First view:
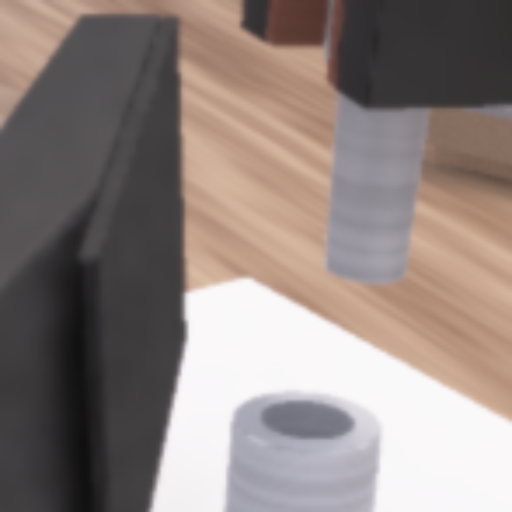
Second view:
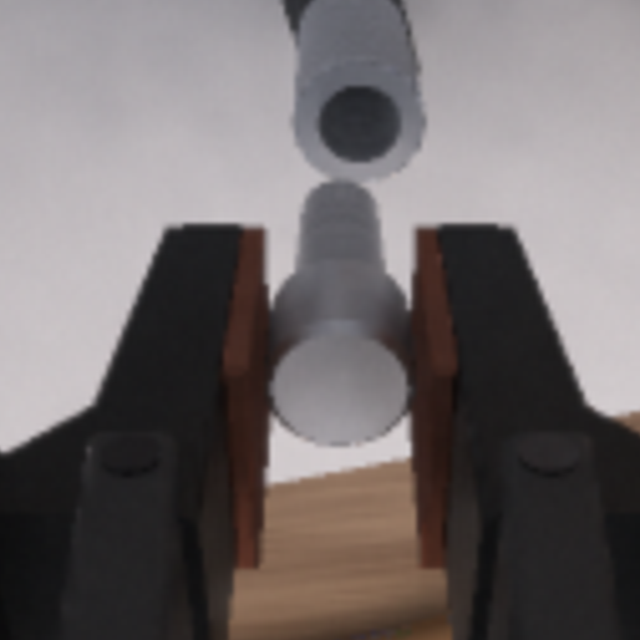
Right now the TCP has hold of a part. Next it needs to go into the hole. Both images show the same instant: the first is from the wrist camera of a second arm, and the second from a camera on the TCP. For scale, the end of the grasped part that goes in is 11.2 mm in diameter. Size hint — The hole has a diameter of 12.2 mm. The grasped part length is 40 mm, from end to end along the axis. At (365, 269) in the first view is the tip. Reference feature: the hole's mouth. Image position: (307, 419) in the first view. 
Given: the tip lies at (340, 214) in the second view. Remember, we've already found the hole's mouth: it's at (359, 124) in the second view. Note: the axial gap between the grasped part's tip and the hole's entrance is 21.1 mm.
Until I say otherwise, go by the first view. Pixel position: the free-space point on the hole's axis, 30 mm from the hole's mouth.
(328, 194)

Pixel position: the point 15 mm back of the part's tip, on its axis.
(377, 153)

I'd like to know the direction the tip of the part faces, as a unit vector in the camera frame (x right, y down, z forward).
[-0.10, 0.96, 0.27]

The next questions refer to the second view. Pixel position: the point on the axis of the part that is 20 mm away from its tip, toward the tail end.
(340, 291)

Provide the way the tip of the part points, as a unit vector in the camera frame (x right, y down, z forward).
[0.00, -0.54, 0.84]

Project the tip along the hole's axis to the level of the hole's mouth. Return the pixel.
(337, 152)

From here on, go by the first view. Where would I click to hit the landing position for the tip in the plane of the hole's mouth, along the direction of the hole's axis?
(349, 426)

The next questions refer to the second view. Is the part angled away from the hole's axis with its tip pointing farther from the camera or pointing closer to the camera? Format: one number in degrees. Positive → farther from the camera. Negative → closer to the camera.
0

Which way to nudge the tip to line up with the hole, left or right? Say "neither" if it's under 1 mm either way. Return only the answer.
right

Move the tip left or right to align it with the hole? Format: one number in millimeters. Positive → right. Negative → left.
3

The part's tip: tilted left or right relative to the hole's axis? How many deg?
1° right

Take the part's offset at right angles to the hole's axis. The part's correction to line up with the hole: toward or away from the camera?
Toward

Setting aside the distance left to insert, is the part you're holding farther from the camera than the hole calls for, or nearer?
Farther
